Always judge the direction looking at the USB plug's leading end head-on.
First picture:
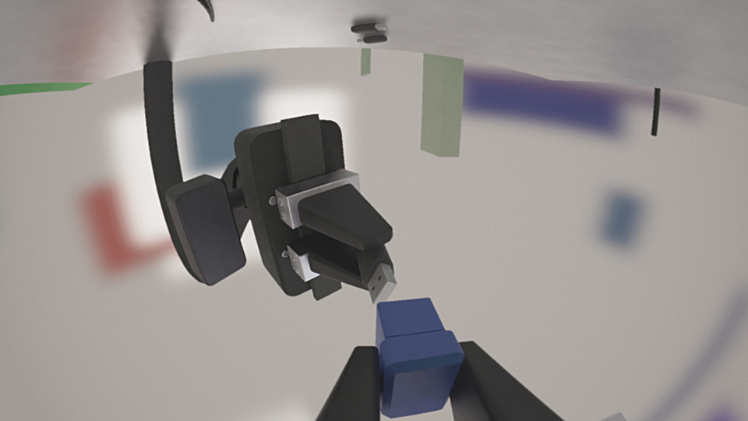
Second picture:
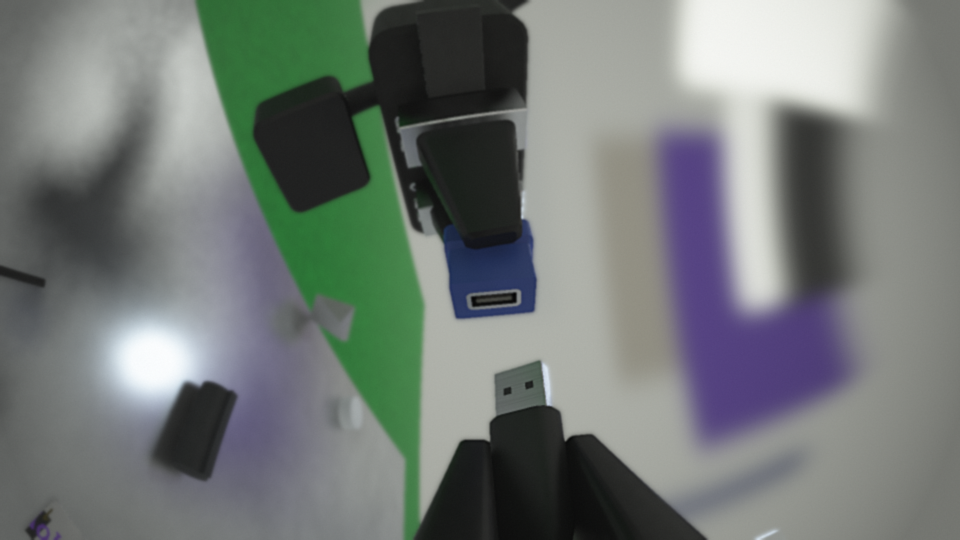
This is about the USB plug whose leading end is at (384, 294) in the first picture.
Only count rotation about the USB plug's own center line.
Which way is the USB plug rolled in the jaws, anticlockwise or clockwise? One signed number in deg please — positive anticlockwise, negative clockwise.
-30
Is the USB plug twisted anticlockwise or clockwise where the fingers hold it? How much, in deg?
Clockwise, 30°
